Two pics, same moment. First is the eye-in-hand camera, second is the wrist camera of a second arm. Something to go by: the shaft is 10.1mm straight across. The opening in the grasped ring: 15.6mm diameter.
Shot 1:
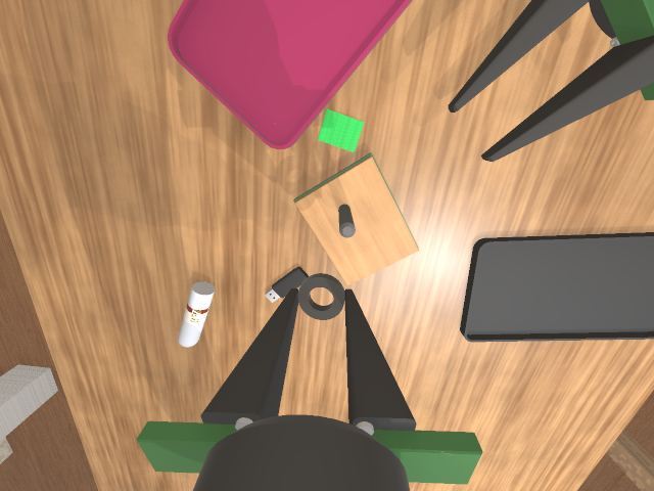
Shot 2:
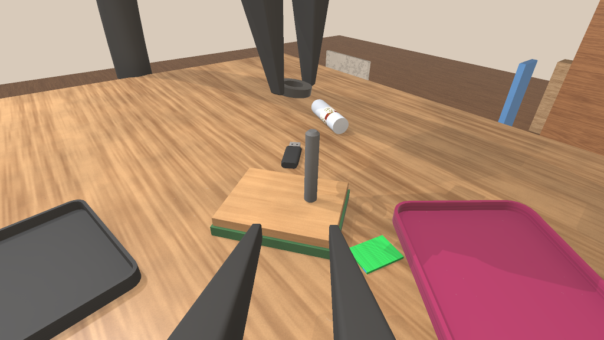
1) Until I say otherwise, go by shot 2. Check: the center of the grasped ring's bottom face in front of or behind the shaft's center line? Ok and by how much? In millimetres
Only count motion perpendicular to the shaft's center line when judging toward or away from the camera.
behind, 36.3 mm

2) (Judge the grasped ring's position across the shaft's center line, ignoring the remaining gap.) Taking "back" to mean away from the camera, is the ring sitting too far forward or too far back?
too far back

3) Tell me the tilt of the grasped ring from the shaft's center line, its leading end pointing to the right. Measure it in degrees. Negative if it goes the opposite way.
-8.1

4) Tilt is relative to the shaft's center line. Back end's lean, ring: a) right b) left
a

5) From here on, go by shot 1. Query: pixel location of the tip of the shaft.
[347, 231]

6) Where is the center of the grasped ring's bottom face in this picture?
[322, 294]

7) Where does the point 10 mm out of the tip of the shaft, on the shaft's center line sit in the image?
[348, 236]

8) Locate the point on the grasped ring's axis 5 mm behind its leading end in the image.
[321, 298]

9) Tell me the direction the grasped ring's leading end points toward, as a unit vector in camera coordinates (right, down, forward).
[0.15, -0.28, 0.95]

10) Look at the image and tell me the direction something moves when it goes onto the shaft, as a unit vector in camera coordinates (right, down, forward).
[0.03, -0.35, 0.94]

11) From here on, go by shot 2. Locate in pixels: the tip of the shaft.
[312, 130]

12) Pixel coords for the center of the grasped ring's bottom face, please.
[292, 92]

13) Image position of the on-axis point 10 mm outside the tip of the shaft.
[313, 117]

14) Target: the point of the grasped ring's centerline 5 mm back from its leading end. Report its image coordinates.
[293, 85]

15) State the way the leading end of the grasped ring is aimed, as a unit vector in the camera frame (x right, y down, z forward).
[-0.15, 0.85, 0.50]

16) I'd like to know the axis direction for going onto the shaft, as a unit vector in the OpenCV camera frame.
[-0.01, 0.84, 0.54]

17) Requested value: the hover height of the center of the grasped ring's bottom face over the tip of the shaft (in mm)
15.0 mm

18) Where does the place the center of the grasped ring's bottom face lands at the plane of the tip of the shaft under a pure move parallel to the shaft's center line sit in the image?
[292, 110]

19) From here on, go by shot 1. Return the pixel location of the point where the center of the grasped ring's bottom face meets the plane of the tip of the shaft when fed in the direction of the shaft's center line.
[323, 282]

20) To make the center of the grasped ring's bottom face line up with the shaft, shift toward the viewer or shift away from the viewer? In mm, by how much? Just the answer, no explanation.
toward, 36.2 mm

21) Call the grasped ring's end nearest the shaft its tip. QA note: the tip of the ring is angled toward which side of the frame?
Right

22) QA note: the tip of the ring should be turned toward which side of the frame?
Left
